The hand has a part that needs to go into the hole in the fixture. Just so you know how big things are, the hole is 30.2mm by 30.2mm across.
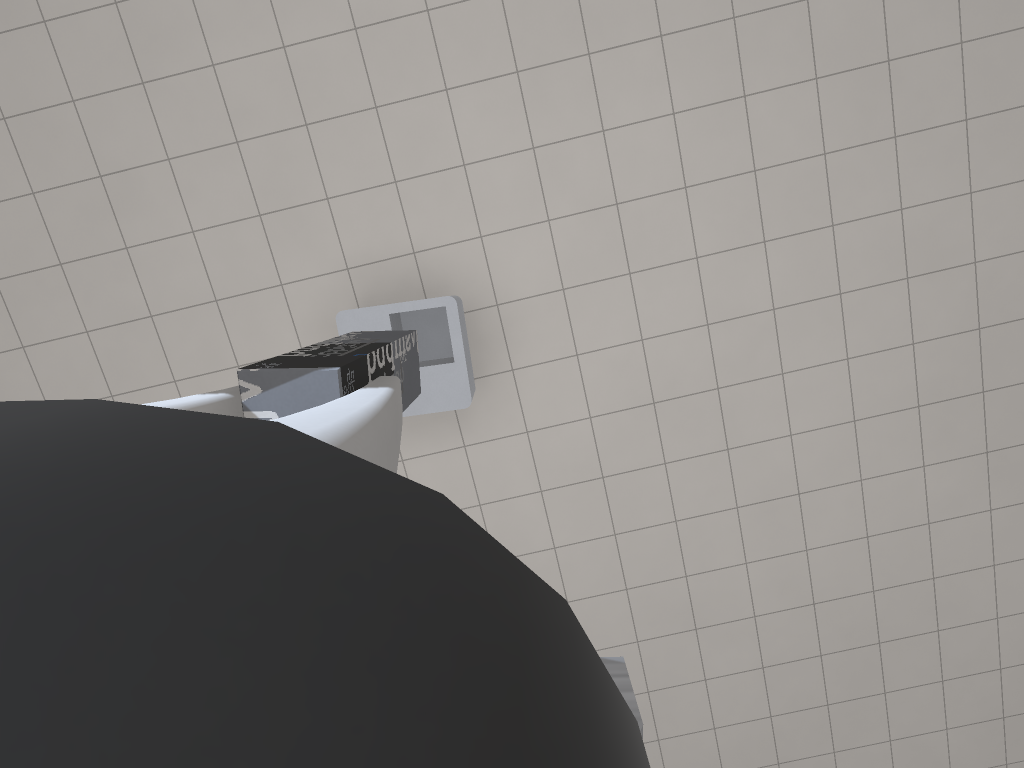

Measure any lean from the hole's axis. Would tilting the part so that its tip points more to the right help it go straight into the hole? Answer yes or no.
no
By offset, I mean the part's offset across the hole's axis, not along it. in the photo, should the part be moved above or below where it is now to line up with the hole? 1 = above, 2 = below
1
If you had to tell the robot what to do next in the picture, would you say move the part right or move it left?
I'd say move it right.
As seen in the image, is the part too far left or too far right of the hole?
Too far left
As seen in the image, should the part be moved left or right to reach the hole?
Right
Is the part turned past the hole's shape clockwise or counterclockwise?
clockwise
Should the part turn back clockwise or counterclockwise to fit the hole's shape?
counterclockwise
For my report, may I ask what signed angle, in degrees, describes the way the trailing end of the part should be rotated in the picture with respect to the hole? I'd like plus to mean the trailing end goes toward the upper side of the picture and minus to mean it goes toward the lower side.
+2°
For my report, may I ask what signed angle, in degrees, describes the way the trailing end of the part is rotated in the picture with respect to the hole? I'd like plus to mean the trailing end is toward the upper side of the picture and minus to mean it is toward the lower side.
-2°
